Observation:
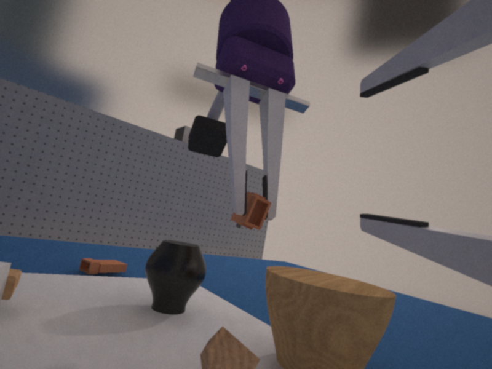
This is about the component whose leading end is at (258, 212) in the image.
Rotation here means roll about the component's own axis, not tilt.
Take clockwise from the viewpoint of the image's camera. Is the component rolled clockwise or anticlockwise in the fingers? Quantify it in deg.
Clockwise, 12.0 degrees
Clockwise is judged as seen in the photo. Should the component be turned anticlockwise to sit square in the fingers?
Yes
